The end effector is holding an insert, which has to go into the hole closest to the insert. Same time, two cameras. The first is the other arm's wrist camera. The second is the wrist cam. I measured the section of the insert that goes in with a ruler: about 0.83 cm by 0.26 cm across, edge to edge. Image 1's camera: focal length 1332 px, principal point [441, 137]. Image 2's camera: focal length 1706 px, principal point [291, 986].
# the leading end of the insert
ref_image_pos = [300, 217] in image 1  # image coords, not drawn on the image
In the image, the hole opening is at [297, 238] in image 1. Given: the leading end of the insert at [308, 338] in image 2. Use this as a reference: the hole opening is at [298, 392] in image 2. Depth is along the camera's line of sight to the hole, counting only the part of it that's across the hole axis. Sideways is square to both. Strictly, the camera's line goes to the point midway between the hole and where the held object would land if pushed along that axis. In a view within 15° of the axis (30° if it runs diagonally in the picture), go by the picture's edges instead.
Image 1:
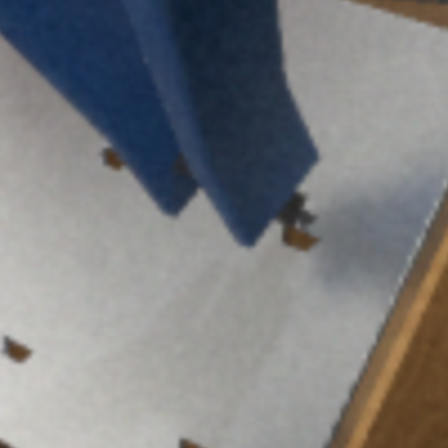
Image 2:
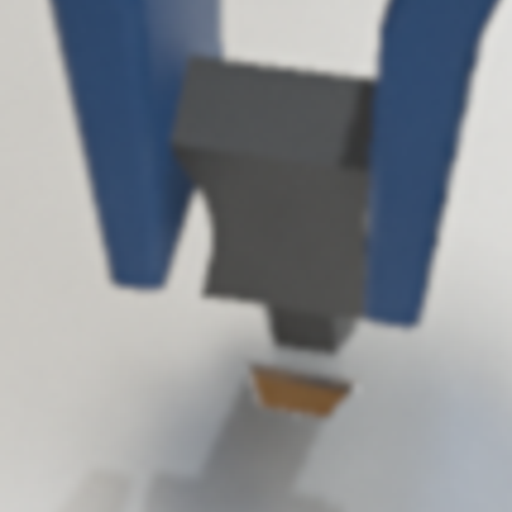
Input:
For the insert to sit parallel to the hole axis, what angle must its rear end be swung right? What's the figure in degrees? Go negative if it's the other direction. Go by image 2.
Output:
0
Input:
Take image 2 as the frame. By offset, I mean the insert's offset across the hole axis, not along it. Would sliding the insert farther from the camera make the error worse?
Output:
Yes
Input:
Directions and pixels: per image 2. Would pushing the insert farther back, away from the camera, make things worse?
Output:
Yes
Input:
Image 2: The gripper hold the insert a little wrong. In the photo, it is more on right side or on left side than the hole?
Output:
Right side
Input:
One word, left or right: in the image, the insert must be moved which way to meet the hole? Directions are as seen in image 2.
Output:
left
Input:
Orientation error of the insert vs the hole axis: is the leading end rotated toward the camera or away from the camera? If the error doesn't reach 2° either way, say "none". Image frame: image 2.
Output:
none
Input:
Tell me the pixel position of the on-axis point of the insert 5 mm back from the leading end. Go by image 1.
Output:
[287, 210]
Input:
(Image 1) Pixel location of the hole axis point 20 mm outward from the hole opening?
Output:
[242, 208]
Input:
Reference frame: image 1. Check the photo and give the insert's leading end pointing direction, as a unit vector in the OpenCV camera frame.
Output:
[0.42, 0.35, 0.84]
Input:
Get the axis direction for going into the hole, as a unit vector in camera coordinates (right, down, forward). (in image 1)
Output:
[0.42, 0.35, 0.84]
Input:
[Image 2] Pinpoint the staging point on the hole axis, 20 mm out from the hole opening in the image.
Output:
[282, 273]
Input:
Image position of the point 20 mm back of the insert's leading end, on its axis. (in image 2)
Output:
[293, 208]
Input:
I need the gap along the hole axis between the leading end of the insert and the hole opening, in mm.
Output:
2.5
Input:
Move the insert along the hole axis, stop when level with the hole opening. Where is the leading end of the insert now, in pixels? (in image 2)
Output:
[309, 352]
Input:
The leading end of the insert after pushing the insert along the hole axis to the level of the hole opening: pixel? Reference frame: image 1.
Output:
[306, 221]
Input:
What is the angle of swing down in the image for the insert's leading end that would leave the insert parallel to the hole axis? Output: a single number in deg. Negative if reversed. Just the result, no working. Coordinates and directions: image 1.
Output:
0
